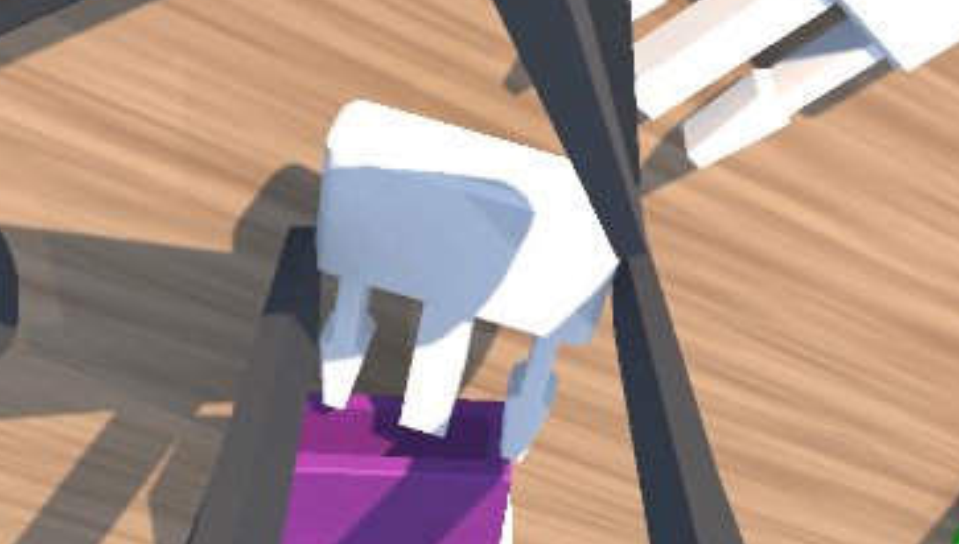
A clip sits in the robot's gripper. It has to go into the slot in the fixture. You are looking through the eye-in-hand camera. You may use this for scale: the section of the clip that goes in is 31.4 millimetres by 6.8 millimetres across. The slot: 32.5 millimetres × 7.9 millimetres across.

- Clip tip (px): [427, 413]
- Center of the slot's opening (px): [374, 432]
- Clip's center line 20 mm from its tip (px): [448, 320]
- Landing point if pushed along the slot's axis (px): [426, 430]
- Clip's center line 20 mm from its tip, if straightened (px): [436, 318]

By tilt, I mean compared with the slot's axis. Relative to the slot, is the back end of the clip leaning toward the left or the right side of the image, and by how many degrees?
Toward the right side, 5 degrees

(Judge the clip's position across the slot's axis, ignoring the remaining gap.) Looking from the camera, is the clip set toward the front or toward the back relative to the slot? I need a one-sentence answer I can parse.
It is set toward the back.

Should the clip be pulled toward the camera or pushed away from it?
pulled

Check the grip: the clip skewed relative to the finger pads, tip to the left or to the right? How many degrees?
Left, 9 deg

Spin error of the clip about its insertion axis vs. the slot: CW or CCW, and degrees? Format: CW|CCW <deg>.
CW 14

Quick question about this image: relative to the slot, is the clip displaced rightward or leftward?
It's displaced rightward.

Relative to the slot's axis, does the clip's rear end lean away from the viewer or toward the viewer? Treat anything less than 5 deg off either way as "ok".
ok

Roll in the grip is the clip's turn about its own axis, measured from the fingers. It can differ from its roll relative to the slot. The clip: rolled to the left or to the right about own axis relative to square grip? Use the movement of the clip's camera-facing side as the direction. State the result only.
Left
